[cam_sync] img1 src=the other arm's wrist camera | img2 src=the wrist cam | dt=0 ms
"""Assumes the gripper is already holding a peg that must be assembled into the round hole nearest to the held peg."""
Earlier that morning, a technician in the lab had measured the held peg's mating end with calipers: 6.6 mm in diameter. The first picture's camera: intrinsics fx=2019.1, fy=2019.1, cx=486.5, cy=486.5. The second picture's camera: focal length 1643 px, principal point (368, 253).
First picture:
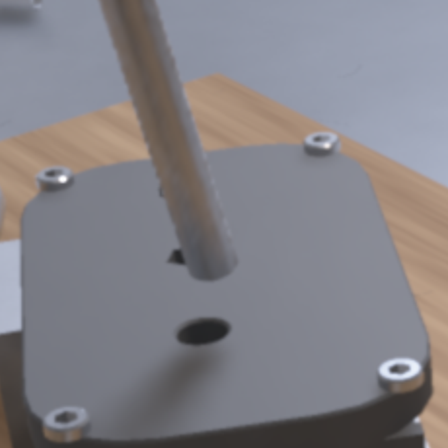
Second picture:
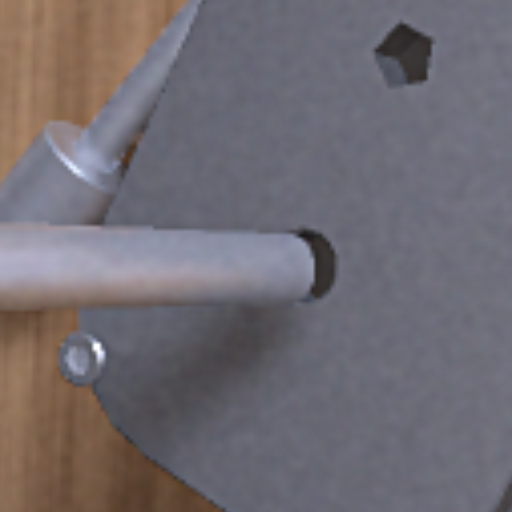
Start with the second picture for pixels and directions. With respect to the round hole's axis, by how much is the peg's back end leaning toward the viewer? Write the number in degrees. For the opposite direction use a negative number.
-10

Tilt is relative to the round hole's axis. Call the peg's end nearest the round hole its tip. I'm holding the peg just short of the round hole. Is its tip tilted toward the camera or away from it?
Toward the camera.

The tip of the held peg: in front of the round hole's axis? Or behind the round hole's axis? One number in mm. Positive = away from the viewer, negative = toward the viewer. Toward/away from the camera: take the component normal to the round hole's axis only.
-3.0

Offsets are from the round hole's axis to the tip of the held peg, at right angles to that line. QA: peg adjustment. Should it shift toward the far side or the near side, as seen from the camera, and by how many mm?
Far side, 3.0 mm

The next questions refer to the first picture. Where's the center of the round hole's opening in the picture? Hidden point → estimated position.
(202, 331)

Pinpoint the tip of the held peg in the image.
(214, 269)

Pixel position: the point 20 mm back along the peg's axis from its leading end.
(170, 135)

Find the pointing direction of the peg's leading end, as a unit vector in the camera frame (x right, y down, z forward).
[0.19, 0.76, 0.62]

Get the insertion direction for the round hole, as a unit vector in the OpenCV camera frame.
[0.05, 0.84, 0.54]

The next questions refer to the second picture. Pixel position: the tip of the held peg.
(290, 269)

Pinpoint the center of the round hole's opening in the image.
(302, 267)

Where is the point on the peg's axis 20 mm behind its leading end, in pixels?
(141, 267)

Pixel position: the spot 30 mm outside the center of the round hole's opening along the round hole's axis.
(130, 263)

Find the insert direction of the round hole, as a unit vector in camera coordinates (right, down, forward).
[0.43, 0.02, 0.90]

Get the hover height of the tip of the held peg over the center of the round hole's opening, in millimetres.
8.0 mm

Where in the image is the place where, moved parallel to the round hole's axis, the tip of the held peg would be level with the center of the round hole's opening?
(329, 270)

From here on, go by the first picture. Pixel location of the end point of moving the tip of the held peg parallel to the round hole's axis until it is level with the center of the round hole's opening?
(222, 324)
